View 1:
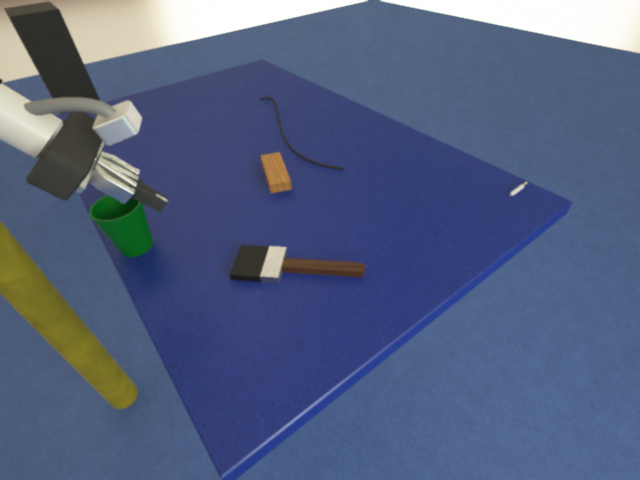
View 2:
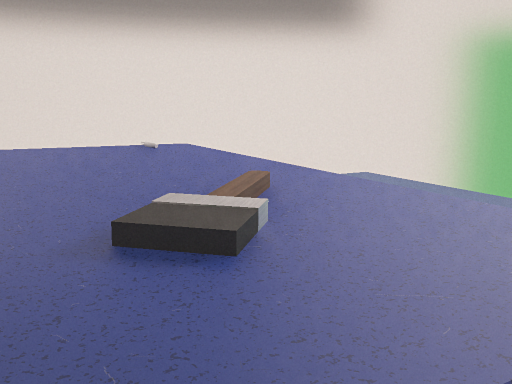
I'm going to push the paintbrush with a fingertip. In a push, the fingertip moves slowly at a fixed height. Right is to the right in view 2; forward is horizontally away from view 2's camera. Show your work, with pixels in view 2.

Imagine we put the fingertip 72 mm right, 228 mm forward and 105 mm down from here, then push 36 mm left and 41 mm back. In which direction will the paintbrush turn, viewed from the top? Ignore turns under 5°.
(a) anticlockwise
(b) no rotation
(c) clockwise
Center of mass: [217, 207]
Path: [279, 185] to [229, 195]
Looking along the push, its line passes 25 mm right of the center of mass.
Pushing on the right turns it counterclockwise.
Answer: a
